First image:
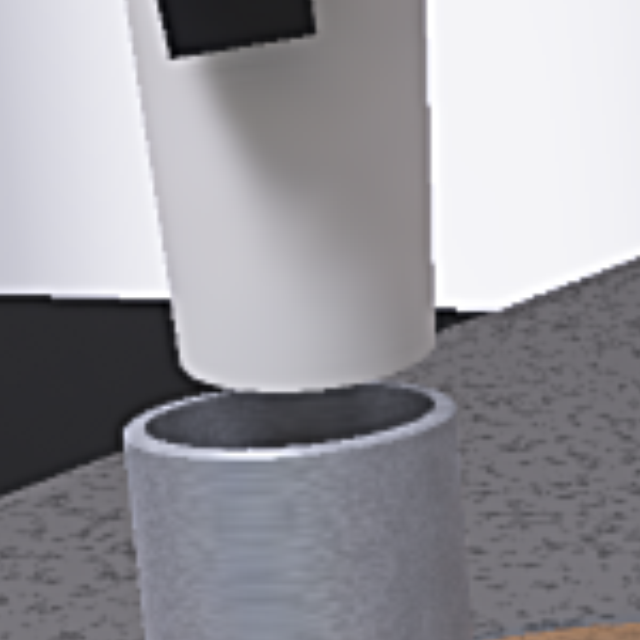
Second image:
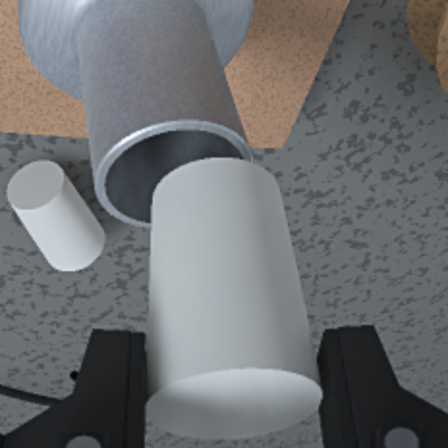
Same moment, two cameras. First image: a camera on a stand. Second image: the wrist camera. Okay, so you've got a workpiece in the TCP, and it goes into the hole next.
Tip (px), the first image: (308, 348)
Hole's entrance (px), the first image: (290, 414)
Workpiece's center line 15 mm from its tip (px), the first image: (294, 188)
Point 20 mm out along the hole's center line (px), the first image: (270, 190)
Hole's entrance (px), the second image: (175, 179)
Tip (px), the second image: (216, 200)
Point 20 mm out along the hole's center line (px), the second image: (195, 267)
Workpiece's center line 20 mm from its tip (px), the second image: (224, 292)
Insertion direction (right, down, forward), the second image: [-0.17, -0.61, 0.77]
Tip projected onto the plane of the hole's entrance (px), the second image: (211, 182)
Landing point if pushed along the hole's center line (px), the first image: (312, 396)

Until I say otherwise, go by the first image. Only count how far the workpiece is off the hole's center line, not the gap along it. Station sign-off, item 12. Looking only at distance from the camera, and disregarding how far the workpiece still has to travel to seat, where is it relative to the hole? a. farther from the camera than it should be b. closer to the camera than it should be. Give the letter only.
a

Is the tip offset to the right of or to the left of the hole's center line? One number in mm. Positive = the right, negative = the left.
2.2

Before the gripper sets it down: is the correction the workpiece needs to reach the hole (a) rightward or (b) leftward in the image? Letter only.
b

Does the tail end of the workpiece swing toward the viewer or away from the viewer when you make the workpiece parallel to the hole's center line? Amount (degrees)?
8 degrees away
